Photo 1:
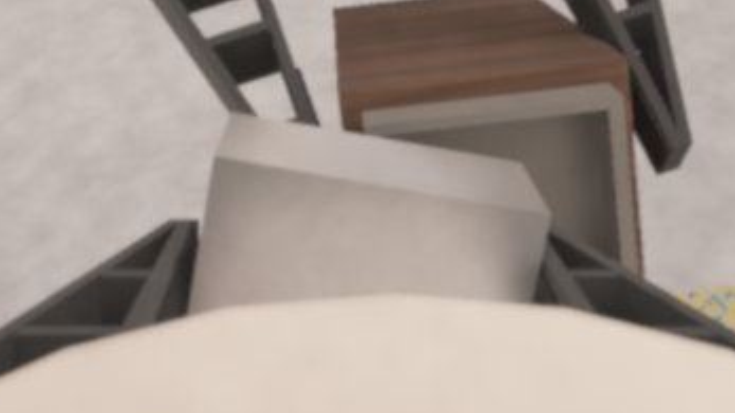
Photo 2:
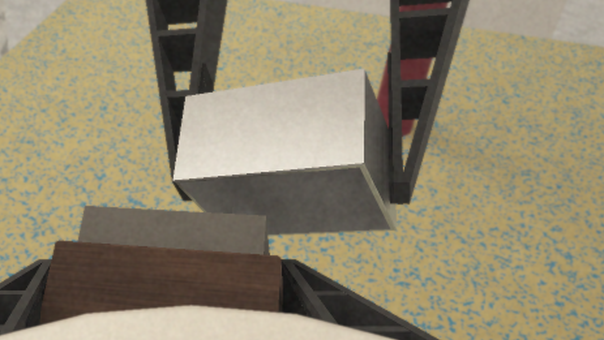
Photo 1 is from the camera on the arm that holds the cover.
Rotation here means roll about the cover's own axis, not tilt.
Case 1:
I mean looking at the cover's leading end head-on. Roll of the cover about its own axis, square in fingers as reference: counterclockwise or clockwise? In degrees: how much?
10° counterclockwise
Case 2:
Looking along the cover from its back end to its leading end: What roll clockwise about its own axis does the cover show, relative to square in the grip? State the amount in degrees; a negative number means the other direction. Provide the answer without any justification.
10
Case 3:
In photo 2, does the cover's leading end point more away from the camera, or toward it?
Toward
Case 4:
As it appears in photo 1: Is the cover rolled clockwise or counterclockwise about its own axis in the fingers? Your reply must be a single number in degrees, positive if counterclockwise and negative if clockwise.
-10
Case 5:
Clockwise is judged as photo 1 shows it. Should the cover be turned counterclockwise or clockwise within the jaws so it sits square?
Counterclockwise
